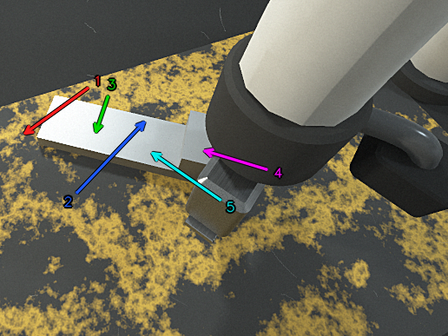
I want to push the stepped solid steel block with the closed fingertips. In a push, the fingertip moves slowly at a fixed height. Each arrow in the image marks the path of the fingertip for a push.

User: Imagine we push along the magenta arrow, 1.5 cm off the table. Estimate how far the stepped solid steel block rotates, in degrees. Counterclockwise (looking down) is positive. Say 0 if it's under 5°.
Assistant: 0
